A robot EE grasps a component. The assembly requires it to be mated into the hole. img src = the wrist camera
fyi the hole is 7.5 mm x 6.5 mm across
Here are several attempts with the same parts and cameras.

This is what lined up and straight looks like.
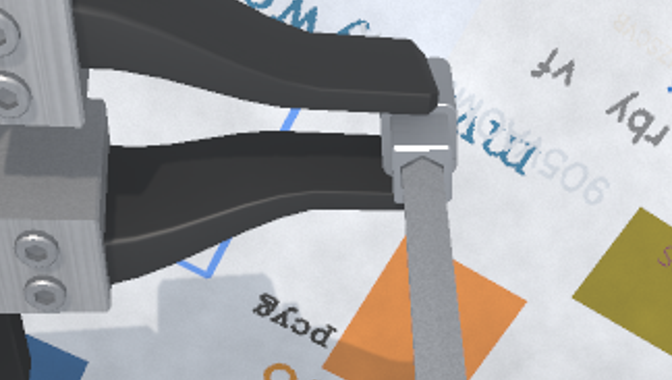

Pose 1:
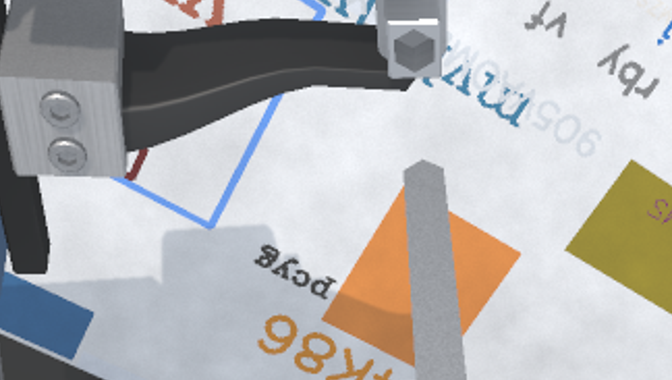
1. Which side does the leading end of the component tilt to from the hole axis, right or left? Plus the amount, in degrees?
right, 0.1°
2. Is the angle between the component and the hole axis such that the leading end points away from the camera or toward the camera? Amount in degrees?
away, 0.2°
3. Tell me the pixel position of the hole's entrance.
[414, 51]

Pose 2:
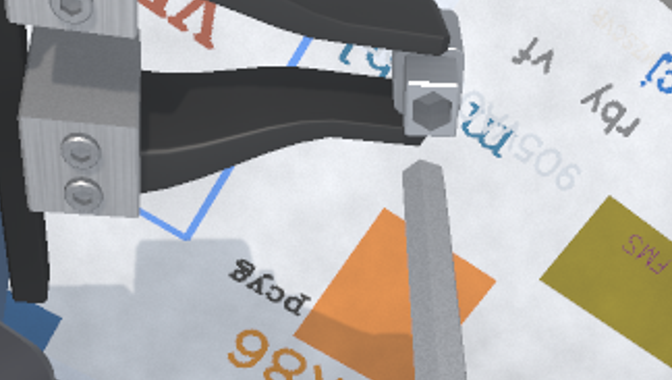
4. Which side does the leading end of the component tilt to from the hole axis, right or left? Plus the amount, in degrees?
0.0°
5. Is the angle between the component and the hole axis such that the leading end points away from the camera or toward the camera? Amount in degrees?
0.0°
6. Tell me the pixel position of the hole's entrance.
[432, 111]

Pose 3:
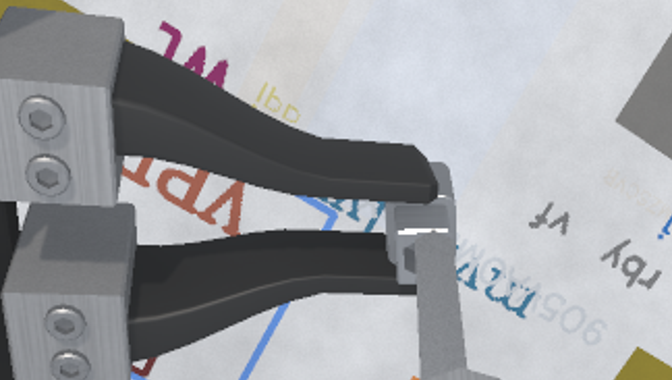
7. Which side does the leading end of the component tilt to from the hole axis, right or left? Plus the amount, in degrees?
right, 1.1°
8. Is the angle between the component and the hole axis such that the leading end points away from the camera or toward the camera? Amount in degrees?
away, 1.1°
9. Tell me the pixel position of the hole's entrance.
[424, 258]

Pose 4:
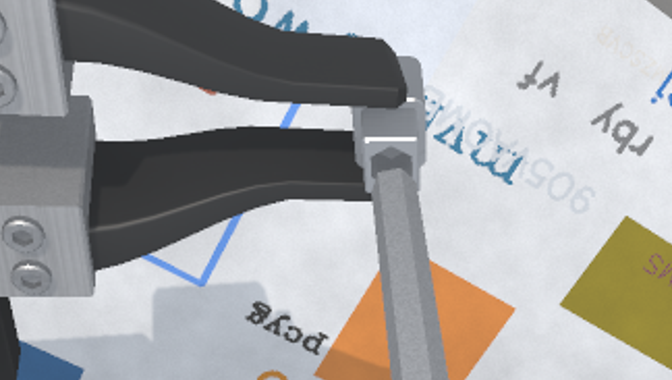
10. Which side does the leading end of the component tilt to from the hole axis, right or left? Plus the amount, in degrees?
left, 2.7°
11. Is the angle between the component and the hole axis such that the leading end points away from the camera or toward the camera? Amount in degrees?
0.0°
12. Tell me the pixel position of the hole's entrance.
[391, 167]

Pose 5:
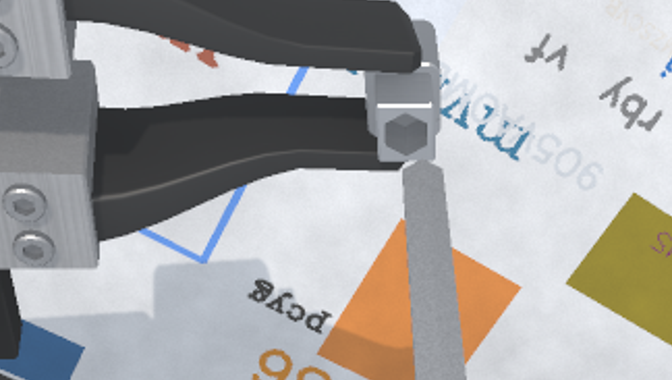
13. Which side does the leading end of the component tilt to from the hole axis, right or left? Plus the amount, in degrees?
0.0°
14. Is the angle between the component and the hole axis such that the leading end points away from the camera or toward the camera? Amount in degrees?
0.0°
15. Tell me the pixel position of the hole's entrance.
[406, 134]

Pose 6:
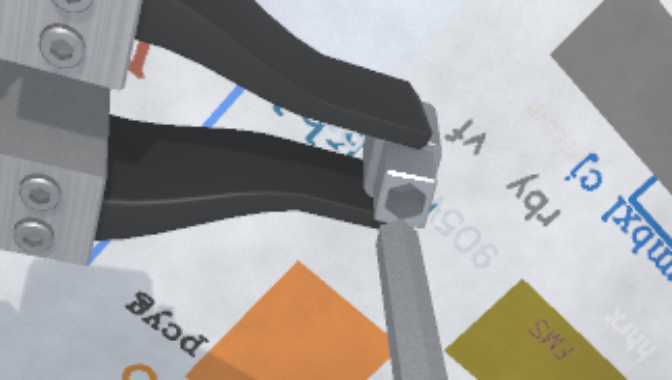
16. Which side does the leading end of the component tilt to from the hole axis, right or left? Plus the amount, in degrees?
left, 2.7°
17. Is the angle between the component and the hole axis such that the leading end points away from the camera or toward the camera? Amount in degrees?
away, 7.2°
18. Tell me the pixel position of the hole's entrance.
[405, 201]

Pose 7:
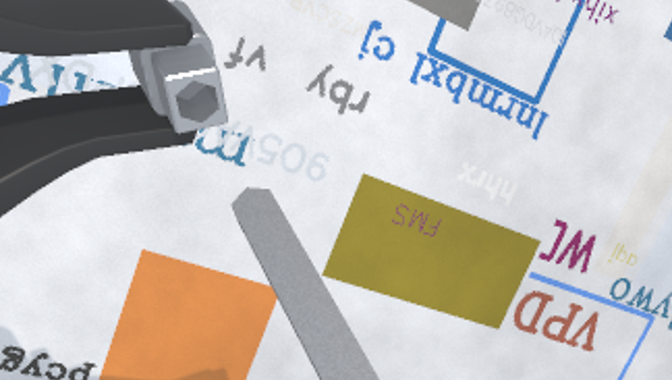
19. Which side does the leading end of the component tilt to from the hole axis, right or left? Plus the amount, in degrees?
right, 1.1°
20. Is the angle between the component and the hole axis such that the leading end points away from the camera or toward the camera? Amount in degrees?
0.0°
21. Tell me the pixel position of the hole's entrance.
[197, 102]
